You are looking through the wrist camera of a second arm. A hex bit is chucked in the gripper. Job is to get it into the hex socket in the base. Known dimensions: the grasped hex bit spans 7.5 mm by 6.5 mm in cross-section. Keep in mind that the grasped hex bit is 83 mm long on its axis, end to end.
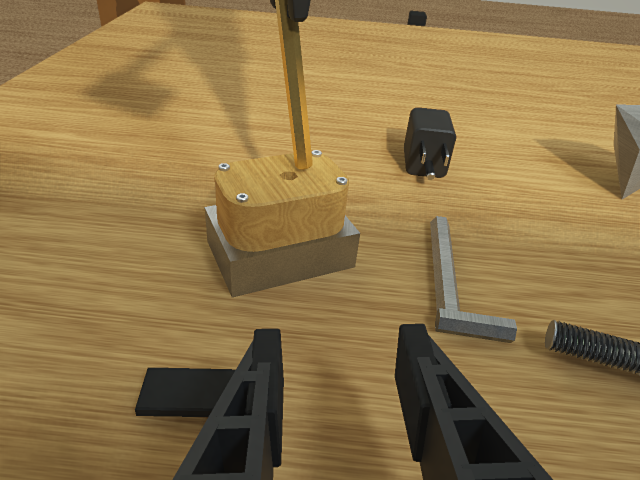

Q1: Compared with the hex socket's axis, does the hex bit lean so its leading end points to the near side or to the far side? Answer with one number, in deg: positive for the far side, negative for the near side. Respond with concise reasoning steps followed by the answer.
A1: If it were straight, the hex bit would be seen about 61° from end-on
It's seen about 67° from end-on
Its top leans 67 - 61 = 6° to the far side, so its leading end points to the near side
Final answer: -6
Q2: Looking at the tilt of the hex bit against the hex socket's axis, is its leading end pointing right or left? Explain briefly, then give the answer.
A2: Leading end at (304, 166)
50 mm back along its center line: (290, 40)
If it were straight, that would be at (311, 42)
The difference has a component of 21.7 px left
At about 2.78 px/mm, that's 21.7 / 2.78 = 7.8 mm
Its top leans asin(7.8 / 50) = 9° that way, so its leading end points right
Final answer: Right
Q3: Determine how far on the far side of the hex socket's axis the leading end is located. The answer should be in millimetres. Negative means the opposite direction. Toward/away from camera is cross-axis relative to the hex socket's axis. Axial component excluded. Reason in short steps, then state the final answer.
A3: Leading end at (304, 166), hex socket at (288, 175)
Gap along the axis ≈ 3.0 mm
Pushed straight in, it lands at (303, 172)
Its miss has a component of 3.7 px to the far side
Scale that way ≈ 1.18 px/mm
Offset = 3.7 / 1.18 = 3.1 mm
Final answer: 3.1
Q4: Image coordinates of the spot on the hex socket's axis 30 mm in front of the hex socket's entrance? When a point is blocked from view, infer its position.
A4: (291, 106)
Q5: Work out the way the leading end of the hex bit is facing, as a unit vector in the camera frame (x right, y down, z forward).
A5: [0.09, 0.85, 0.52]
